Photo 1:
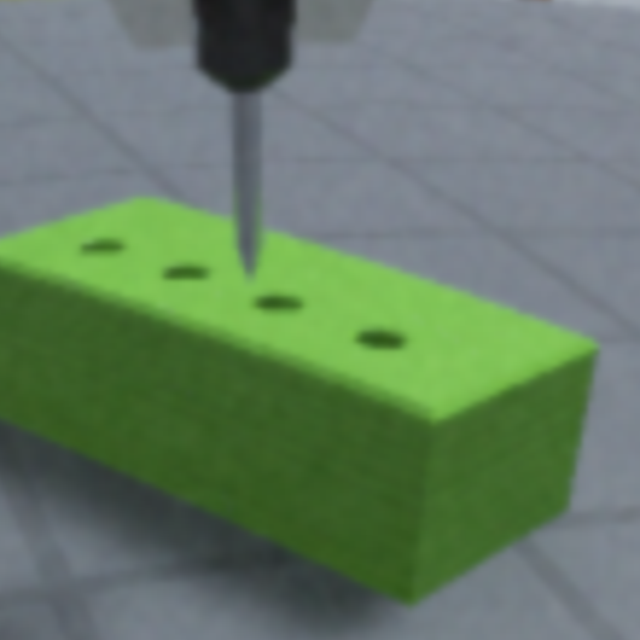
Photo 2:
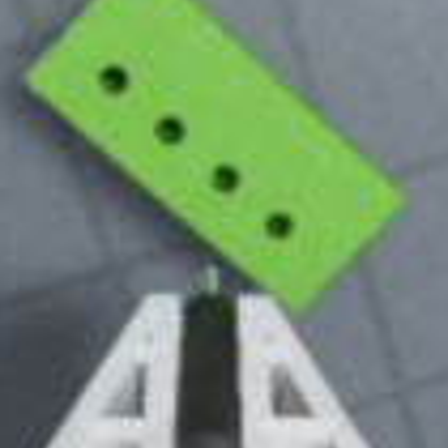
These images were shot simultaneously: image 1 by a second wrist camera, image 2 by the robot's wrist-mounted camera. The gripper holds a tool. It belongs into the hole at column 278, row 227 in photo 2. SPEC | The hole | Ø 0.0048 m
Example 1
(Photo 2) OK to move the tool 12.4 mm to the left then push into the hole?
Not yet. That move goes the wrong way. Swing the tool's rear end 4° to the right, pivoting on its leading end. Shift the tool 12.4 mm to the right. Then guide it straight in.
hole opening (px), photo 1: (379, 337)
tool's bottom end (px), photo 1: (250, 282)
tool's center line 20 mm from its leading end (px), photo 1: (244, 55)
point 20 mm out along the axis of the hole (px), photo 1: (399, 124)
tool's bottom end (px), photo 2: (209, 266)
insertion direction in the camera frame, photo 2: [-0.08, -0.12, 0.99]
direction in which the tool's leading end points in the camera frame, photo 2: [-0.01, -0.13, 0.99]
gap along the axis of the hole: 6.3 mm
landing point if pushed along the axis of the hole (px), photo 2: (206, 252)
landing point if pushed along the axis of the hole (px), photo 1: (247, 349)

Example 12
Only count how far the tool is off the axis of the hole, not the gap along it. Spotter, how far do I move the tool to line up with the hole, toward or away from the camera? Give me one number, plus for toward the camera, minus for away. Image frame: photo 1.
-5.0 mm

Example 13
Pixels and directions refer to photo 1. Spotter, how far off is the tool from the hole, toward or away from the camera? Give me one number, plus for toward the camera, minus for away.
+5.0 mm
